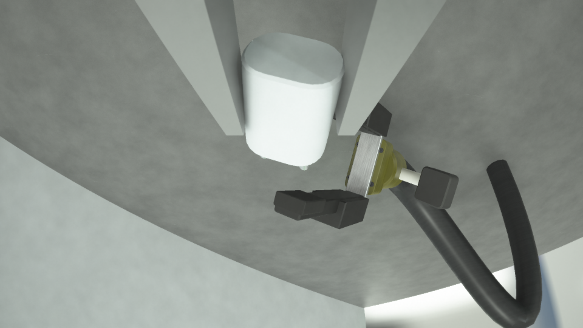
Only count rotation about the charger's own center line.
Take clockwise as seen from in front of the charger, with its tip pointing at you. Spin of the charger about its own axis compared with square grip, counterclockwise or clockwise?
Counterclockwise

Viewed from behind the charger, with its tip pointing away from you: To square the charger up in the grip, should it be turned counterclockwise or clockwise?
Counterclockwise

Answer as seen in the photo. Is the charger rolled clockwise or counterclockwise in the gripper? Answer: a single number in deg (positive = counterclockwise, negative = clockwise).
-17

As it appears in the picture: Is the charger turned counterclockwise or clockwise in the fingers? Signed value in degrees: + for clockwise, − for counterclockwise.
17
